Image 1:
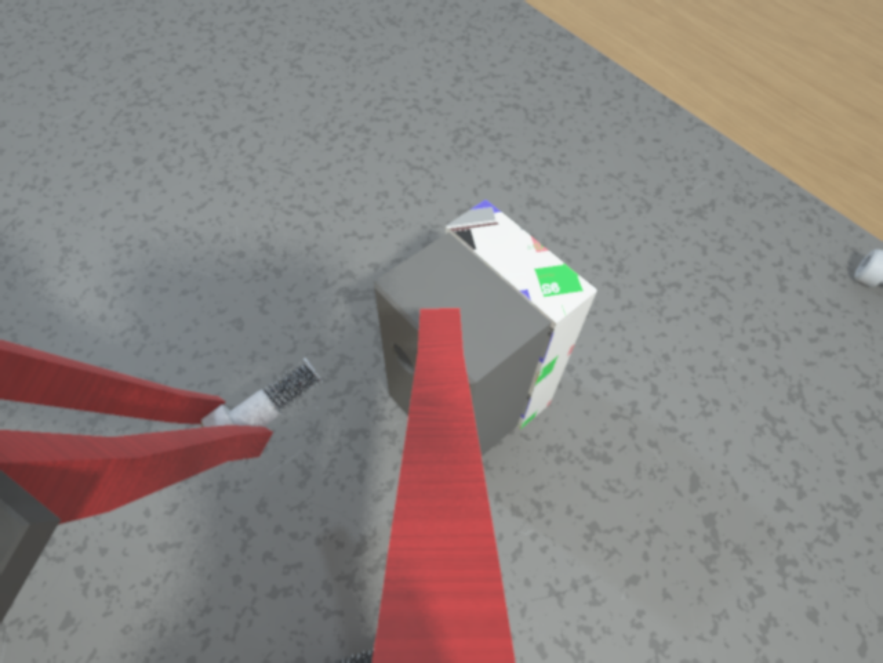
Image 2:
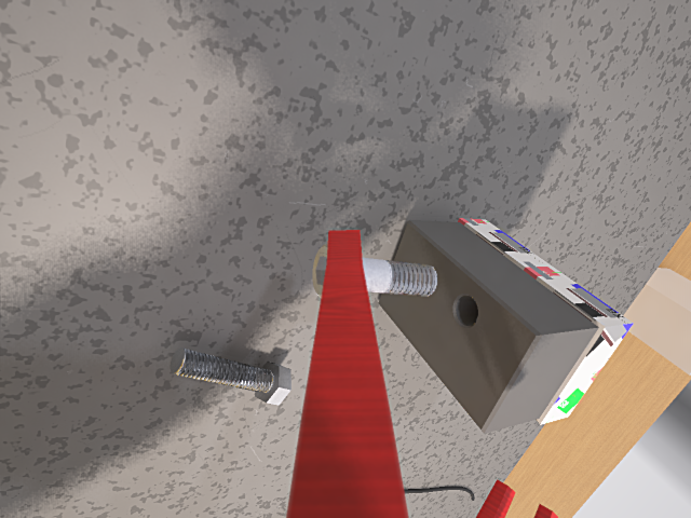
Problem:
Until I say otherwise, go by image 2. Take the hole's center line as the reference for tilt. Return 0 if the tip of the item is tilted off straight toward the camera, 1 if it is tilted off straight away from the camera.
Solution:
0
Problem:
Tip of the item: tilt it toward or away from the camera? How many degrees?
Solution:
Away, 4°
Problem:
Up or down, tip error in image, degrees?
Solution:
Down 6°
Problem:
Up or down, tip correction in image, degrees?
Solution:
Up 6°
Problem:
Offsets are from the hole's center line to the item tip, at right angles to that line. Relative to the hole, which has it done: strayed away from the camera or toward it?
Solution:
toward
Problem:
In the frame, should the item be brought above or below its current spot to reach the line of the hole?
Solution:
Below
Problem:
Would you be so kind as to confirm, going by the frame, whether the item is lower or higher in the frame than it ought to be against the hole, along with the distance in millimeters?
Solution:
Higher, 13 mm
